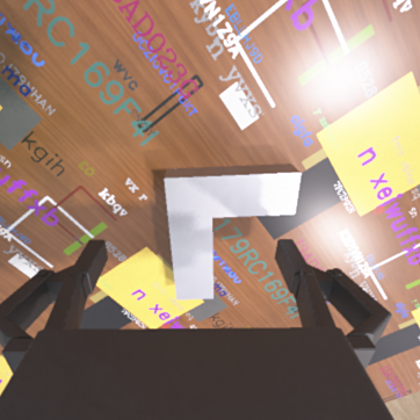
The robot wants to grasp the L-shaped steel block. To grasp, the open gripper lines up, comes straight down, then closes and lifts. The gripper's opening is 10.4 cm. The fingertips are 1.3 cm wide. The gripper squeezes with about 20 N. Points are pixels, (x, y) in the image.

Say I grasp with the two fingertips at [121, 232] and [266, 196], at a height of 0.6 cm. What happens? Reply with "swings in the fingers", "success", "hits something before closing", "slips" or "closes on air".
hits something before closing
